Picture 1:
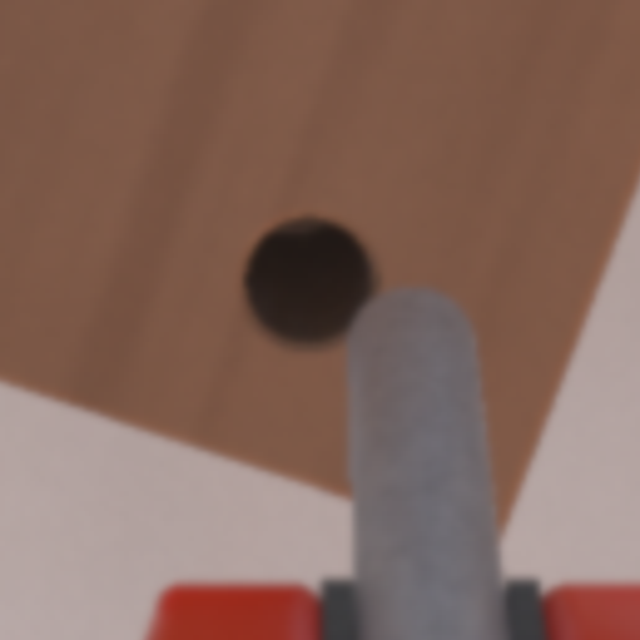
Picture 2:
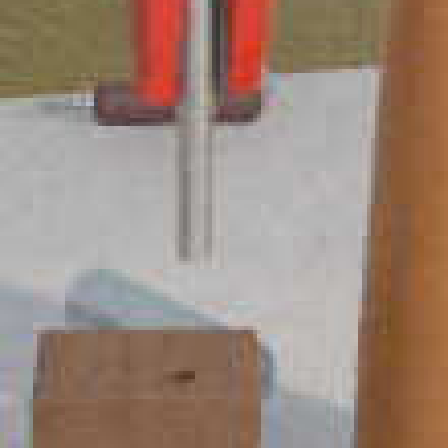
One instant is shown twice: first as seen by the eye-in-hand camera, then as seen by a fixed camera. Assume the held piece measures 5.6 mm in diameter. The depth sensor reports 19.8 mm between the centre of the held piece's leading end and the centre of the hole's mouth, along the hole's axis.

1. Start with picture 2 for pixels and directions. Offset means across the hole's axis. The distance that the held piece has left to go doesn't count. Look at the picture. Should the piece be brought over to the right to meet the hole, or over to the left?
left
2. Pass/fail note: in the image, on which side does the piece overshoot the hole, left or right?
Right
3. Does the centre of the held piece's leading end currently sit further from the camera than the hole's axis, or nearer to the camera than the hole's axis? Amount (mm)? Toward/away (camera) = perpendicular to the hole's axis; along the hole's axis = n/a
further, 2.6 mm
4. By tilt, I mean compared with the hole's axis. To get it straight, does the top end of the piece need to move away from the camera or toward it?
Away
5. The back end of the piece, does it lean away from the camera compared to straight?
No
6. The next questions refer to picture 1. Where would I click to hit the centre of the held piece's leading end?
x=411, y=347
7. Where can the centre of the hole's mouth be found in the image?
x=308, y=282
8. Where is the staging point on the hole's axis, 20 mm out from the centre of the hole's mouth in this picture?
x=323, y=380
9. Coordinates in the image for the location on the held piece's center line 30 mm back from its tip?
x=430, y=609
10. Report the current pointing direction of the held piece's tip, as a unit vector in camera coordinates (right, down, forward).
[0.00, -0.41, 0.91]
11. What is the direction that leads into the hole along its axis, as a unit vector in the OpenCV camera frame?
[-0.03, -0.32, 0.95]
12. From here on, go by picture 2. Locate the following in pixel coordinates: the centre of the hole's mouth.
x=175, y=374
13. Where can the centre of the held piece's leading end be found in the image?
x=195, y=254
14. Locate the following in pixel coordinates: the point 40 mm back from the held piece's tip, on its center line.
x=195, y=26
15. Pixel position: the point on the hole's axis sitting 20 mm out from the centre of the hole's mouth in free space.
x=175, y=259
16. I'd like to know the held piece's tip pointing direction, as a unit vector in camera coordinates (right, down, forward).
[-0.04, 0.94, 0.33]
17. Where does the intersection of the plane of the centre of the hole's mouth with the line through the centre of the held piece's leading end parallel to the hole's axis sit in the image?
x=194, y=368
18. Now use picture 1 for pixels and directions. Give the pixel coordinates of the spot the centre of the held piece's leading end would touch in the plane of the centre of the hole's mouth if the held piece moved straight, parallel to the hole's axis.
x=387, y=253
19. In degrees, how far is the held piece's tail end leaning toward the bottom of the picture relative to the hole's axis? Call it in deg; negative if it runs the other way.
5
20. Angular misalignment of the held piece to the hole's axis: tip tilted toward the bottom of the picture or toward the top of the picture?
up
